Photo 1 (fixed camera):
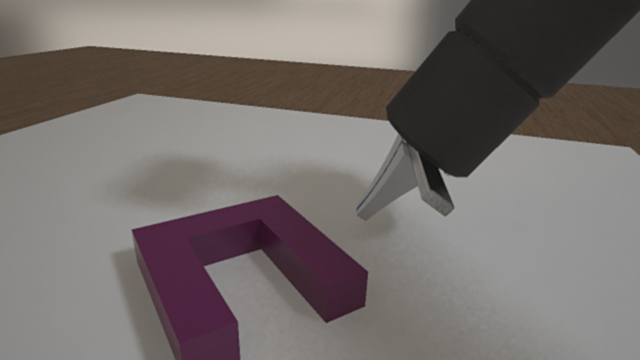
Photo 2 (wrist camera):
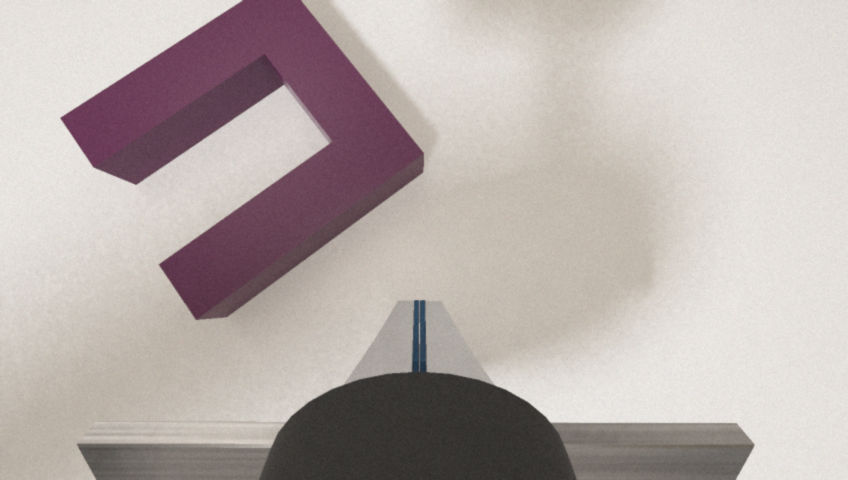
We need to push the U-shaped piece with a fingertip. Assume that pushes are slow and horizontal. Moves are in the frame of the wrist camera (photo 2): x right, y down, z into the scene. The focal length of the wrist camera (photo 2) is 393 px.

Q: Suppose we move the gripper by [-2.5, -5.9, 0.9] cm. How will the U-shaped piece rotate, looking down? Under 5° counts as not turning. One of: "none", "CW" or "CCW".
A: CCW

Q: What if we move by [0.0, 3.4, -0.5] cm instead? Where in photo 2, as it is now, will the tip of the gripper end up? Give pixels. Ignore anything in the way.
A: [419, 417]

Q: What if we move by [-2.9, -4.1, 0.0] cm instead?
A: [332, 185]
